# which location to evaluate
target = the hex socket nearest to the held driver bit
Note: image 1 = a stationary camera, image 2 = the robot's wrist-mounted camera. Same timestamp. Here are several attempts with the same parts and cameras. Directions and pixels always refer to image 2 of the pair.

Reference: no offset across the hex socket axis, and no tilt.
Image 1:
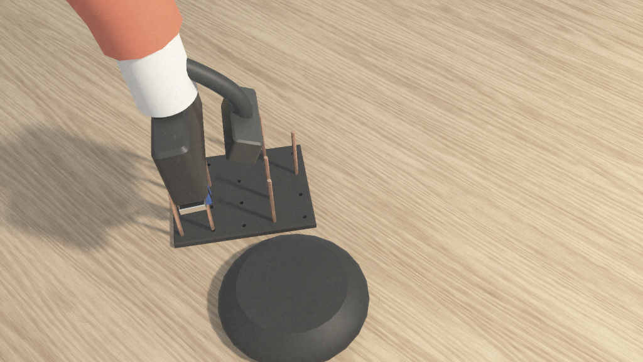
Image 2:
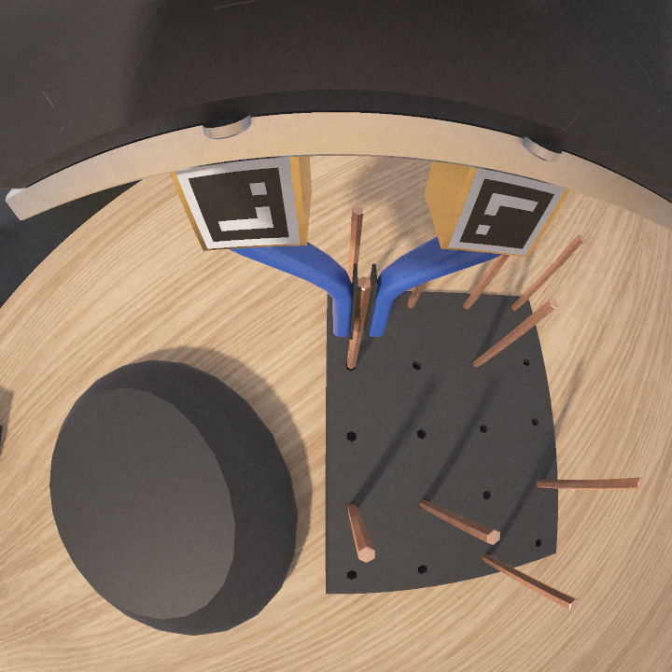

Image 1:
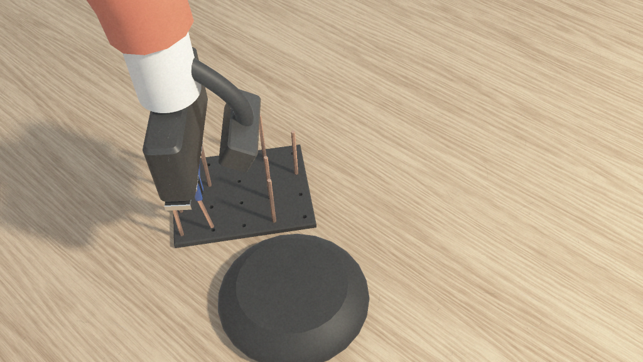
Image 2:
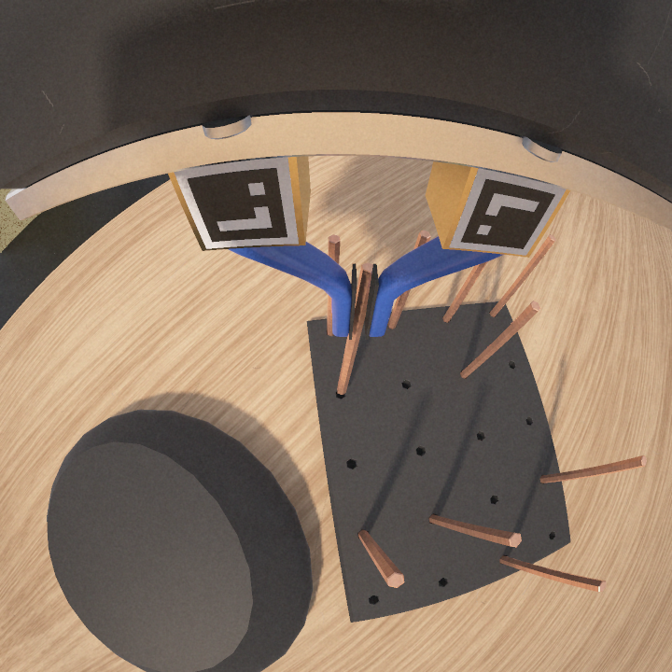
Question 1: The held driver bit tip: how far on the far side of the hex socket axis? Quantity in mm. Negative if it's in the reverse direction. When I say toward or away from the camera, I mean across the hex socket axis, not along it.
-0.2
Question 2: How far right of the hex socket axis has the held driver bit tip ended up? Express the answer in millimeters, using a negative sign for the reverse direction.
0.1
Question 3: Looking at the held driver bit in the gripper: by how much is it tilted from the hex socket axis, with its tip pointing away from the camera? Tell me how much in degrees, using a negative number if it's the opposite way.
-11
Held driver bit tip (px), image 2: (341,391)
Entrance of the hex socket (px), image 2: (340,393)
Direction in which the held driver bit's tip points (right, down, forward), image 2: [-0.09, 0.61, 0.79]
